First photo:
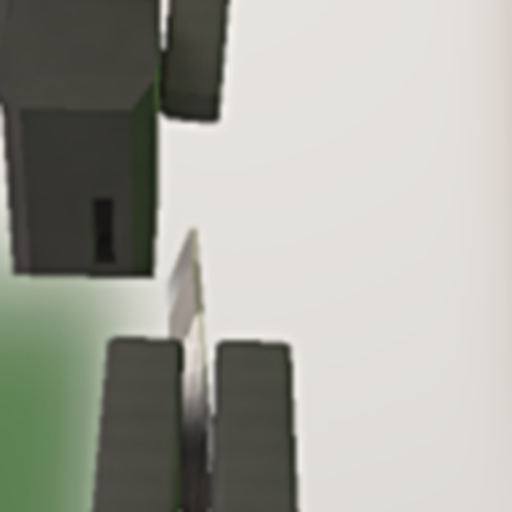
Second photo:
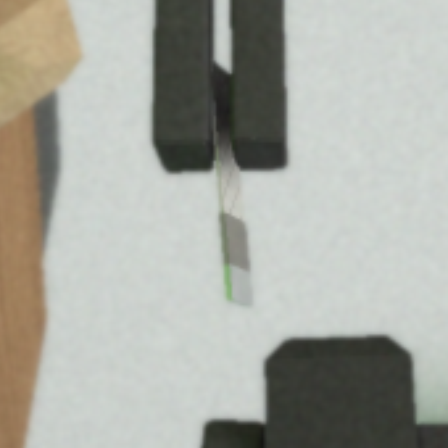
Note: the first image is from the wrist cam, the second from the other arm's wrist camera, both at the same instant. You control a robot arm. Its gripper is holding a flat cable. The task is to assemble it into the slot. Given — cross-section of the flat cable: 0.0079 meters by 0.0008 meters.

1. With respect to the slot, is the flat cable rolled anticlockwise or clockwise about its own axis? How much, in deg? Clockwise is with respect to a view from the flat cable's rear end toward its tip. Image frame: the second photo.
clockwise, 16 deg
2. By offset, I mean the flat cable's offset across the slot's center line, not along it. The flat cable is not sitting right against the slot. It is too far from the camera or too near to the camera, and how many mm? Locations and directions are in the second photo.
Too near to the camera, by 3 mm.
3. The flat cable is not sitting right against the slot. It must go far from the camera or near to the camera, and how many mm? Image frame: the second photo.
Far from the camera, by 3 mm.
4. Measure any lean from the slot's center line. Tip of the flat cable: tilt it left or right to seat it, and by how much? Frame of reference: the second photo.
Left by 5°
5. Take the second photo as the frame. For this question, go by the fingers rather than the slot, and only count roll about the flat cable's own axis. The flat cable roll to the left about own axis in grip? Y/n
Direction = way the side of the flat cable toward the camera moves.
yes
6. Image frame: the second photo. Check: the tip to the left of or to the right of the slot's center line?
left
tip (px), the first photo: (181, 257)
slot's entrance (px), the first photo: (104, 233)
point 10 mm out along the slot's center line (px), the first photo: (96, 312)
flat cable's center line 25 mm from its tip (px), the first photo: (197, 489)
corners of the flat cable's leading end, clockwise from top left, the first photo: (189, 227), (197, 228), (174, 286), (166, 284)
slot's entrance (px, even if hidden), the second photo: (310, 352)
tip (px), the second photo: (240, 303)
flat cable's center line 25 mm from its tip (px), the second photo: (221, 97)
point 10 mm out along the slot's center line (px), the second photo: (307, 265)
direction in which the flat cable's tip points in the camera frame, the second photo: [0.12, 0.93, -0.35]
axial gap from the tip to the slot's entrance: 5 mm
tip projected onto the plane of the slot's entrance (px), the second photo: (240, 352)
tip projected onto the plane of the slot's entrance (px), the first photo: (183, 215)
